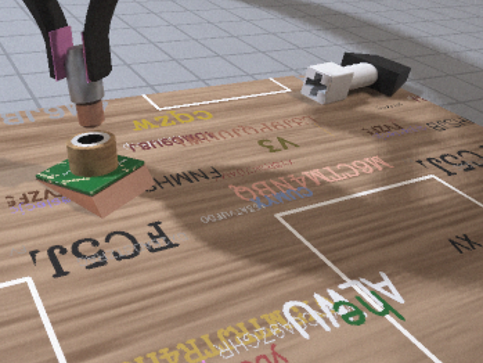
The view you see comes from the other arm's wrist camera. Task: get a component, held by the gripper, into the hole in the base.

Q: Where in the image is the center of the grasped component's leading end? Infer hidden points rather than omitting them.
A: (92, 125)
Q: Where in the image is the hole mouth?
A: (90, 139)
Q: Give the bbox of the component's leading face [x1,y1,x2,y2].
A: [83, 121, 101, 128]
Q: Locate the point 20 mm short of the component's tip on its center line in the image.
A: (85, 85)
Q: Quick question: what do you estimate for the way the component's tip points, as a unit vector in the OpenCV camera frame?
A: [0.15, 0.91, 0.38]
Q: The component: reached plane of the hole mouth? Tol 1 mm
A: no
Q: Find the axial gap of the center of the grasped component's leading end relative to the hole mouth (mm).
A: 7.3 mm
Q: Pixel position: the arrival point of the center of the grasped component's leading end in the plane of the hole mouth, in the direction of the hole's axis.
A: (94, 138)
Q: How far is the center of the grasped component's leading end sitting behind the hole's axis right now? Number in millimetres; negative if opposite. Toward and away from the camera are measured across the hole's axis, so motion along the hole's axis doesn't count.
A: -0.3
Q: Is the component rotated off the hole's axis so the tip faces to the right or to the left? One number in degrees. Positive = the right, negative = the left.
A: +3
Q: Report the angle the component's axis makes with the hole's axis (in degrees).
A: 3°
